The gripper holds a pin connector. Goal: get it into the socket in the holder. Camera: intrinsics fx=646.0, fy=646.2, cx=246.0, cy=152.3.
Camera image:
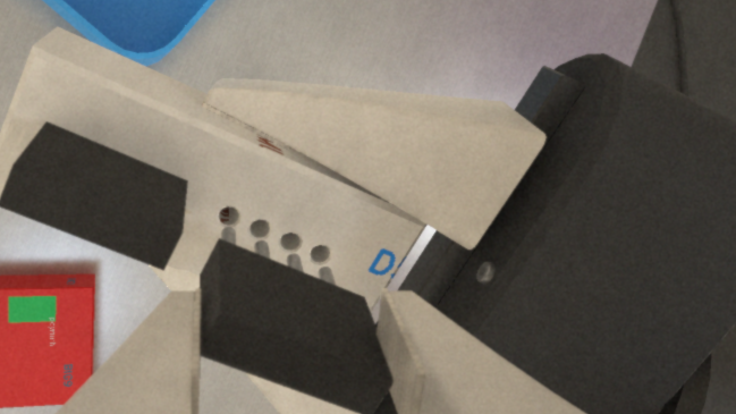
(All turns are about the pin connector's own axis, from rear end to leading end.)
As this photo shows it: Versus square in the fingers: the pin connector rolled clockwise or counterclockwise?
clockwise
